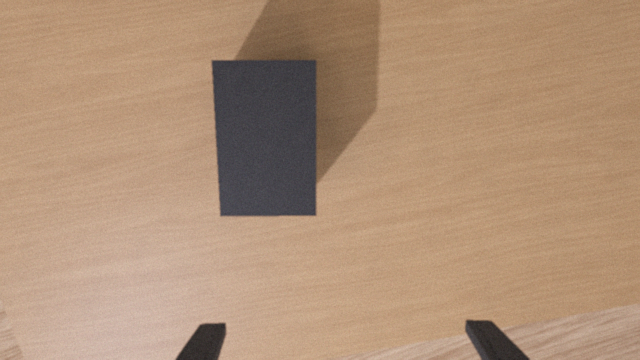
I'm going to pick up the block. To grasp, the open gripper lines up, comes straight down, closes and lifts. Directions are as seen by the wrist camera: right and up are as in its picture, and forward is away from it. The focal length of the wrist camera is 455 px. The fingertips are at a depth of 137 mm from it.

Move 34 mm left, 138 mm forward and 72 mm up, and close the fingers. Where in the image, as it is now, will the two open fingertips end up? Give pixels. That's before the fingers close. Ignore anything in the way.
[217, 135] and [336, 134]

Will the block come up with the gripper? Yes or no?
Yes

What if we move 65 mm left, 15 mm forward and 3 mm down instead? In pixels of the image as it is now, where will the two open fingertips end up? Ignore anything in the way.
[40, 323] and [256, 320]

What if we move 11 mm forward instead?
[233, 316] and [453, 313]

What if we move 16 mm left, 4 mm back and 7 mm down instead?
[170, 355] and [416, 352]

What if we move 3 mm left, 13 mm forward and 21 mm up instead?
[226, 251] and [444, 249]

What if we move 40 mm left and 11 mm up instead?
[94, 291] and [333, 288]

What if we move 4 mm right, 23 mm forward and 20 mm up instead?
[251, 248] and [455, 246]
